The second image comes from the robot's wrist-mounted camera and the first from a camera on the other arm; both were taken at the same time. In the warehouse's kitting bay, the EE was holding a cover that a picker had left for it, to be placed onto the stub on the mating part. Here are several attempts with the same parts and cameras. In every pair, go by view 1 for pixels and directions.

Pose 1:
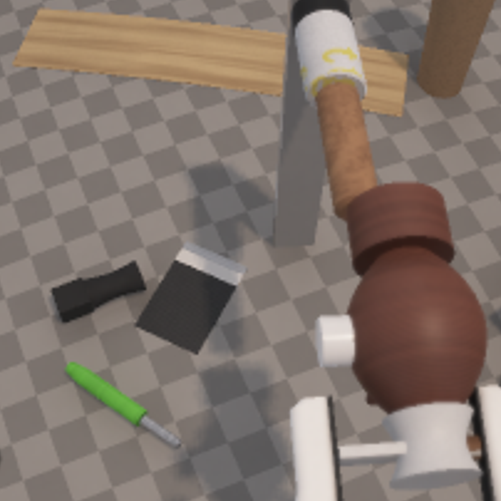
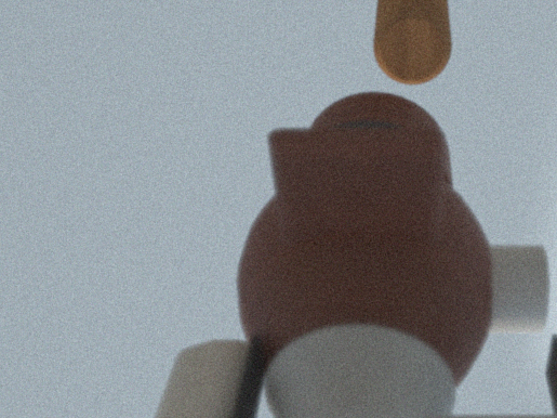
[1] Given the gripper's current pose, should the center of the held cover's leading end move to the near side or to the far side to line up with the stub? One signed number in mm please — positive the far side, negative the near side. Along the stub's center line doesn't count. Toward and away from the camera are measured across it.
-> +12

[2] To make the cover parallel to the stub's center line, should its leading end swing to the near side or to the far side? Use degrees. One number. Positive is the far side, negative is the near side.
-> +3

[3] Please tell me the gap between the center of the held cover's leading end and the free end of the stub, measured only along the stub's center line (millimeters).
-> 8 mm

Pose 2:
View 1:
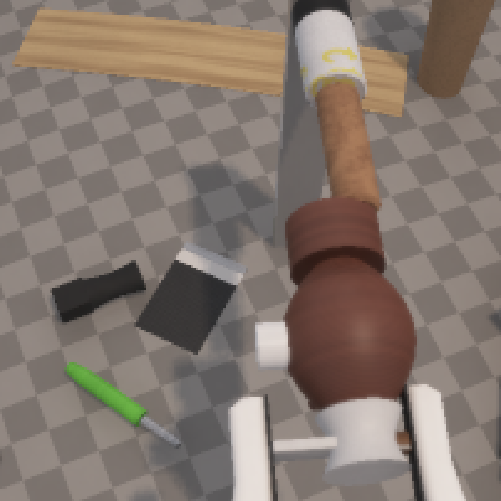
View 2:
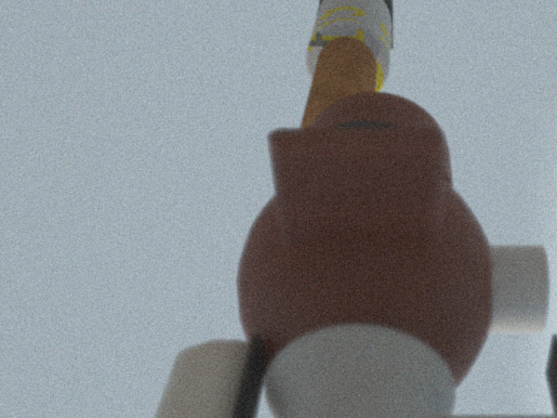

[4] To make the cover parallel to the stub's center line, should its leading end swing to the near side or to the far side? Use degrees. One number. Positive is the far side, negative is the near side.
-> 0

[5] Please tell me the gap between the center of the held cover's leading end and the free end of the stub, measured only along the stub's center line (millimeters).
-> 3 mm
